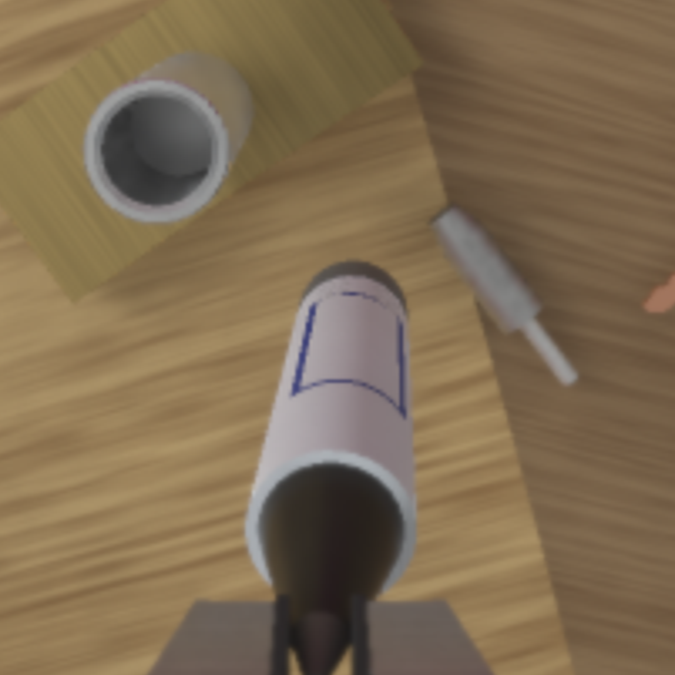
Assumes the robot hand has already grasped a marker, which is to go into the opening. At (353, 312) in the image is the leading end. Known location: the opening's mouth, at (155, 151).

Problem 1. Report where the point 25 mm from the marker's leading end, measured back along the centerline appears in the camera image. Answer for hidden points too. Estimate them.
(349, 353)

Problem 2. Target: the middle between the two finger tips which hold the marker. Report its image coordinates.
(320, 637)

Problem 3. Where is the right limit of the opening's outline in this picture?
(211, 151)

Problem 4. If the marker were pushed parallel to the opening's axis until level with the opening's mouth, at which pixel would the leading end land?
(353, 311)

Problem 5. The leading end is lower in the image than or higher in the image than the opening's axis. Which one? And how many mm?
25.8 mm lower

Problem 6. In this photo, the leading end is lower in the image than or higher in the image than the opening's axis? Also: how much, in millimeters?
25.8 mm lower

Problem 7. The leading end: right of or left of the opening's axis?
right

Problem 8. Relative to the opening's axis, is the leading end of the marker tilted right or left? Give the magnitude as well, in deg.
1.7 degrees right

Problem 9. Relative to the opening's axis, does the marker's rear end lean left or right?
left
